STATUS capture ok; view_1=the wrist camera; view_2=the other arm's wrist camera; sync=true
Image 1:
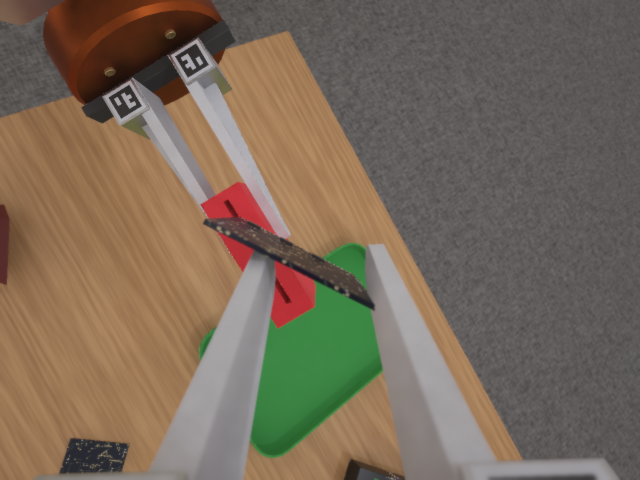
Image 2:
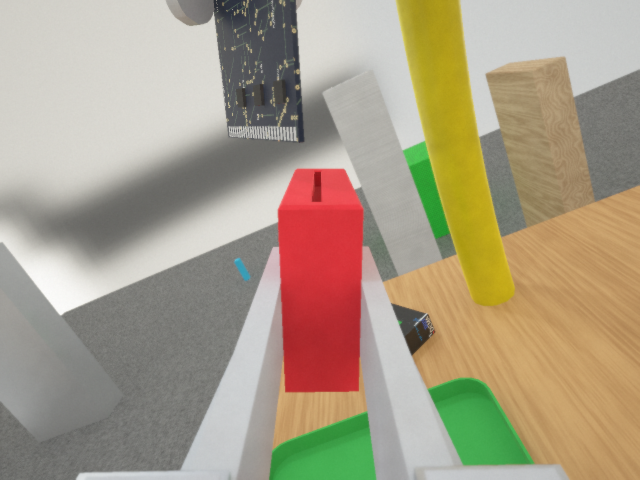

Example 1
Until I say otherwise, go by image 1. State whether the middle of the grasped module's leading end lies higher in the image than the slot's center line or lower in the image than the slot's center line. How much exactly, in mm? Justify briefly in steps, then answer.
Leading end at [297, 247], slot at [257, 252]
Gap along the axis ≈ 12.8 mm
Pushed straight in, it lands at [298, 244]
Its miss has a component of 8.0 px toward the top of the picture
Scale that way ≈ 2.17 px/mm
Offset = 8.0 / 2.17 = 3.7 mm
So: higher, 3.7 mm

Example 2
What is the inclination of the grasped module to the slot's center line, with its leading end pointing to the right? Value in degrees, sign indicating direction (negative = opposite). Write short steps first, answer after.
Leading end at [297, 247]
50 mm back along its center line: [294, 262]
If it were straight, that would be at [288, 266]
The difference has a component of 5.9 px to the right
At about 3.33 px/mm, that's 5.9 / 3.33 = 1.8 mm
Its back end leans asin(1.8 / 50) = 2° that way, so its leading end points to the left
So: -2

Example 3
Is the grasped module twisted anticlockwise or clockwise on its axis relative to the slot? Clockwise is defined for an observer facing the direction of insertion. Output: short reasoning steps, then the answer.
Across its leading end, its midline runs from [241, 219] to [351, 275]
Matched to the slot, that would run from [264, 194] to [328, 299]
So it's rolled about 32° anticlockwise
So: anticlockwise

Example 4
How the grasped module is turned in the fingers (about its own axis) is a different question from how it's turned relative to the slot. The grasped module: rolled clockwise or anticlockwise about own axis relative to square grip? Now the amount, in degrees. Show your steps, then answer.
Across its leading end, its midline runs from [241, 219] to [351, 275]
Square in the fingers, that would run from [234, 249] to [358, 246]
So it's rolled about 28° clockwise
So: clockwise, 28 deg

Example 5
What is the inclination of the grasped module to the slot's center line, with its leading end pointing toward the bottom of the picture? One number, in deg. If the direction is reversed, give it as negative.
1

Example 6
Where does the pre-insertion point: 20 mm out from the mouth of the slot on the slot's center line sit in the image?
[250, 258]

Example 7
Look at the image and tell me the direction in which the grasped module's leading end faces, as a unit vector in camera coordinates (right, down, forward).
[-0.06, -0.07, 1.00]

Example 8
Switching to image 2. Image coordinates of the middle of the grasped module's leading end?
[259, 139]

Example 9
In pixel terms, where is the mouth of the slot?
[317, 182]

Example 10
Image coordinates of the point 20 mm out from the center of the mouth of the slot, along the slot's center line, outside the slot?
[316, 115]

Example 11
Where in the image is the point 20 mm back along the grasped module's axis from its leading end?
[253, 71]

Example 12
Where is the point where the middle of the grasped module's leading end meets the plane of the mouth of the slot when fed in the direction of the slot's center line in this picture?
[262, 179]
